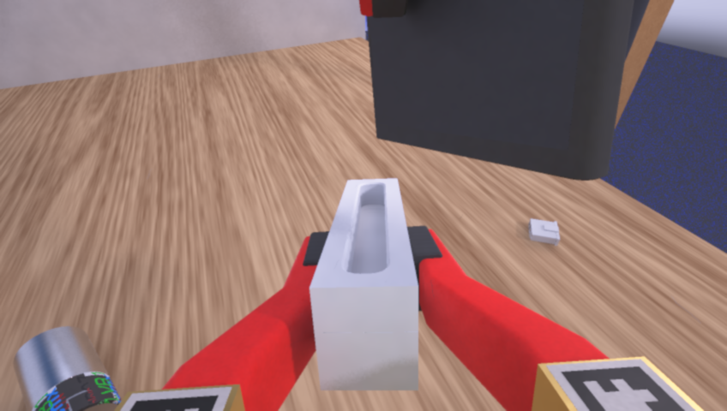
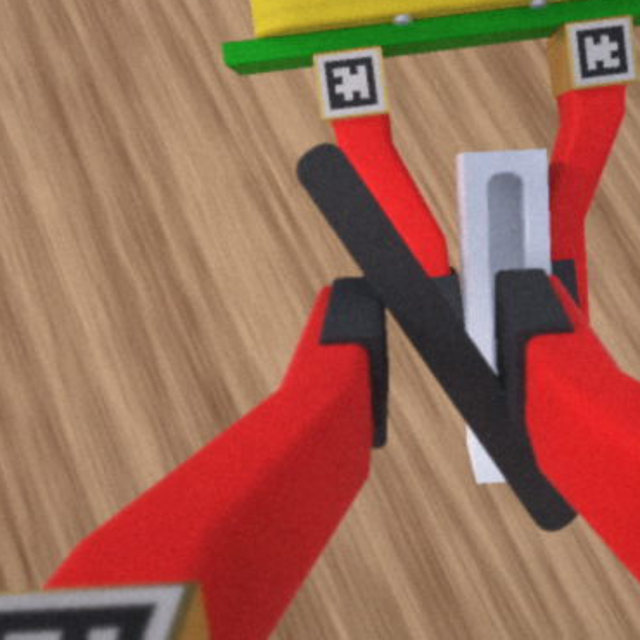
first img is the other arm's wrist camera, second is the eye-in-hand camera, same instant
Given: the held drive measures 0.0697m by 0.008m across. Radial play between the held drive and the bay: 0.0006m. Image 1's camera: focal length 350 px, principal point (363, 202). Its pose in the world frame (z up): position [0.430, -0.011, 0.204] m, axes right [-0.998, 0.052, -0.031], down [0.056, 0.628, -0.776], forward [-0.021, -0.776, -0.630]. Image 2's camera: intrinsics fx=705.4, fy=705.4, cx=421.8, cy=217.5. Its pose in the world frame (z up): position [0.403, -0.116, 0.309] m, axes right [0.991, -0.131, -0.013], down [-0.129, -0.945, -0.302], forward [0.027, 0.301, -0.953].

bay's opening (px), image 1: (369, 212)
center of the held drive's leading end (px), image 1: (456, 150)
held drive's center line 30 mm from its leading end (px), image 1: (456, 17)
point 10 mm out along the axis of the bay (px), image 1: (368, 180)
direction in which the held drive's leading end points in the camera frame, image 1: [0.10, 0.93, 0.35]
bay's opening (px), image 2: (511, 318)
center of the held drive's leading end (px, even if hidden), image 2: (418, 301)
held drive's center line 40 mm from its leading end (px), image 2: (437, 333)
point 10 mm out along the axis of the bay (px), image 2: (518, 327)
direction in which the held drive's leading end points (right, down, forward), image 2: [-0.08, -0.01, 1.00]
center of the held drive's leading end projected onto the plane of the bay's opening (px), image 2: (416, 287)
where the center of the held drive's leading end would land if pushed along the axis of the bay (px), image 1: (454, 221)

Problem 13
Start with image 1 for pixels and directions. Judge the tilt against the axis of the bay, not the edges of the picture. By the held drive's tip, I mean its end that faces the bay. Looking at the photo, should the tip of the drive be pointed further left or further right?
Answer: It should be pointed further left.

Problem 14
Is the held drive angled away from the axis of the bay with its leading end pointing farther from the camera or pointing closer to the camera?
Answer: farther

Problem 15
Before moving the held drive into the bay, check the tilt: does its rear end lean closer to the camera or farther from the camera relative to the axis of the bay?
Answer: closer

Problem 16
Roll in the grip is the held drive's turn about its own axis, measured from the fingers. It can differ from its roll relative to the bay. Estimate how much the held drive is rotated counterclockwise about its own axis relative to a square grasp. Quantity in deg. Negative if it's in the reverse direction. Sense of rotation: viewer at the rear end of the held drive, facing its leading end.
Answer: 32

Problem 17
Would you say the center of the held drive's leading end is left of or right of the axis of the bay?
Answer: right

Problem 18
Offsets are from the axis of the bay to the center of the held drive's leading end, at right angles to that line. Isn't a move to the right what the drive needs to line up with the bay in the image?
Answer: No

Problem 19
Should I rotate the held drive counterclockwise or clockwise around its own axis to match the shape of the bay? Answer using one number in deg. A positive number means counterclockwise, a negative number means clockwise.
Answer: -32

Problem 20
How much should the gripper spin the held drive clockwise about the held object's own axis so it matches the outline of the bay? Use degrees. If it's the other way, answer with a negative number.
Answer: 32

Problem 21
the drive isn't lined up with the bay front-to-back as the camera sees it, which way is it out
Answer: forward, toward the camera
